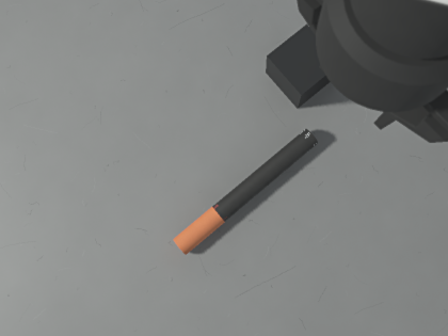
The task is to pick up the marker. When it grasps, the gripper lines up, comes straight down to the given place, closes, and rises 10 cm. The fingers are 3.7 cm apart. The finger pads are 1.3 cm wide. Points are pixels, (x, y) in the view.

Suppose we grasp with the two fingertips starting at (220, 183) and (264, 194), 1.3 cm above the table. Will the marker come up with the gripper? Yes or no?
No
